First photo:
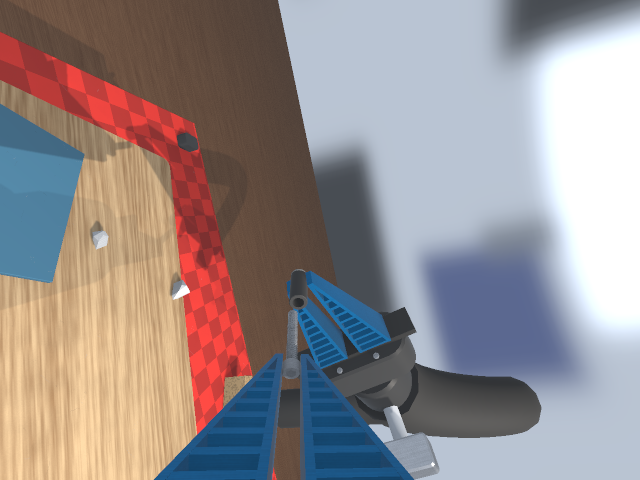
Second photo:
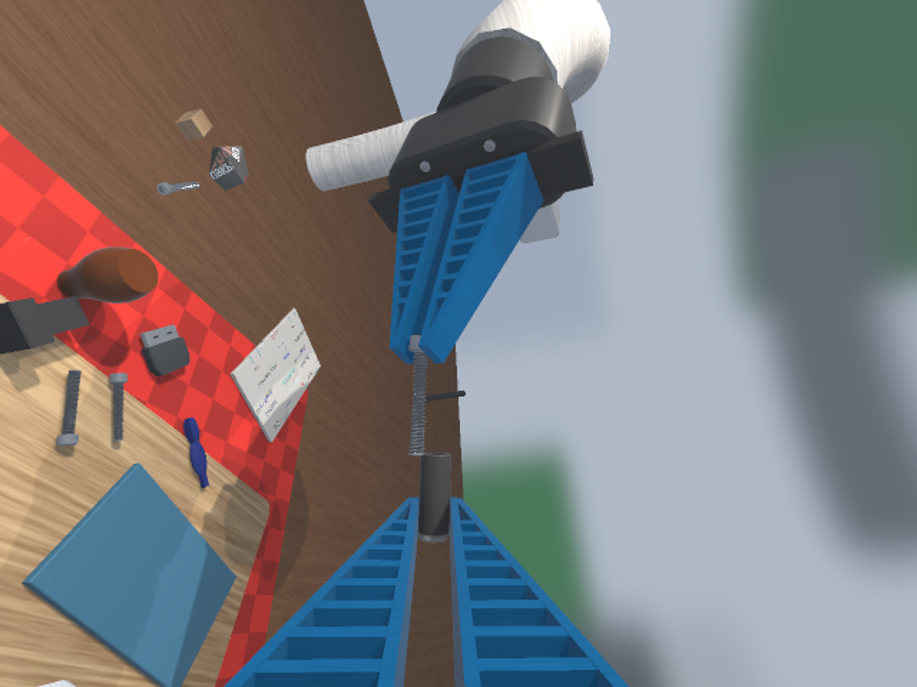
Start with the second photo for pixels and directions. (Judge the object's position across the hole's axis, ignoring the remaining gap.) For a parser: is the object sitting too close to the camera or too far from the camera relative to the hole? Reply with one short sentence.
It is too close to the camera.
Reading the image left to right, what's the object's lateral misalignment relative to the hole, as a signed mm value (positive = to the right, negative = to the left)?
-7.3 mm
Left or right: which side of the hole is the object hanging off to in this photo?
left
